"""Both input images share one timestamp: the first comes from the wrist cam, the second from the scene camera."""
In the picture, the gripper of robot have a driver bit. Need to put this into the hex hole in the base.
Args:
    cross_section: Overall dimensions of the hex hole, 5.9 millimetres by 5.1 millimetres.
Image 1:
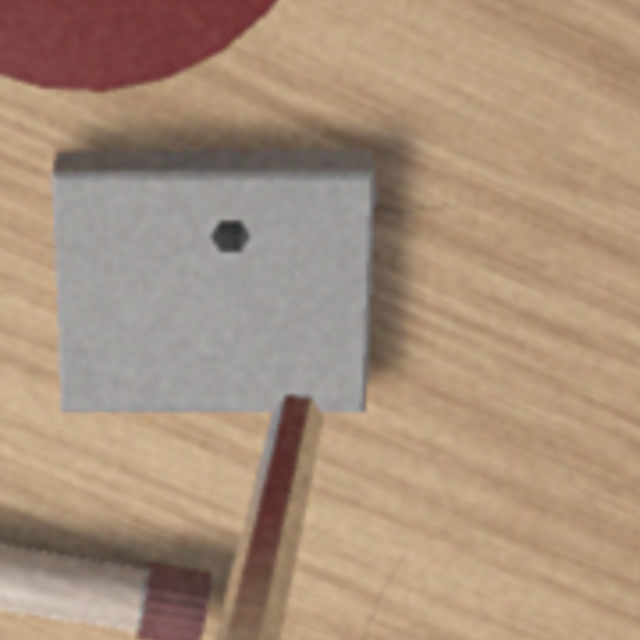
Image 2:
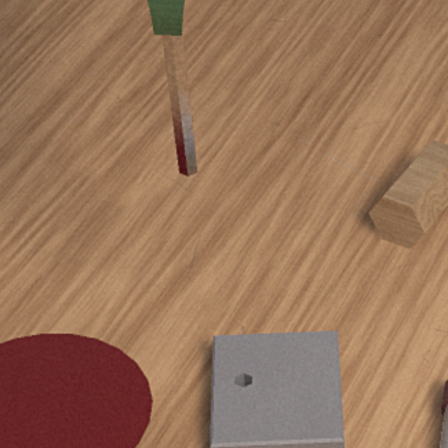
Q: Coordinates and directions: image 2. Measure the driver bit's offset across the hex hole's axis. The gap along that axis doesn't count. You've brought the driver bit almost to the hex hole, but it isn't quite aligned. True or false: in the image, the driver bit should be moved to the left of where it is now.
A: False
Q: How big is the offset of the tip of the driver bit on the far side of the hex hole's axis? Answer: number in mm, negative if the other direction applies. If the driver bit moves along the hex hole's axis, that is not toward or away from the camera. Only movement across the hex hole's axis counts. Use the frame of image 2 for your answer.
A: 7.3
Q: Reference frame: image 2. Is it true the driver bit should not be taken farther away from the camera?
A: Yes
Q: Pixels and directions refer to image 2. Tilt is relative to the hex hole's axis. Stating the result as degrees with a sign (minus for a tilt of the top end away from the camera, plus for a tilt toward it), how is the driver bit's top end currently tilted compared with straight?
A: +8°
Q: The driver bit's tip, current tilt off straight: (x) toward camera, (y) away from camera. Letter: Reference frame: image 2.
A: y
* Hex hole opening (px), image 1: [230, 236]
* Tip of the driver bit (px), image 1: [298, 414]
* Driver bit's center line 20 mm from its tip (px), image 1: [276, 510]
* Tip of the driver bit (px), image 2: [188, 169]
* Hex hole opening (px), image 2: [243, 380]
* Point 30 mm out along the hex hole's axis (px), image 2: [237, 306]
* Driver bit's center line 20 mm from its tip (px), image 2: [182, 115]
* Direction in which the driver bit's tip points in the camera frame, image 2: [0.00, 0.63, 0.78]
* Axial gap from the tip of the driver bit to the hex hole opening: 74.3 mm
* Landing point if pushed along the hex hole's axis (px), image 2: [209, 366]
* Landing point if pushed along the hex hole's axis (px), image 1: [277, 168]
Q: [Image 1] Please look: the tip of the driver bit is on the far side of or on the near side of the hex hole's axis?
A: Near side
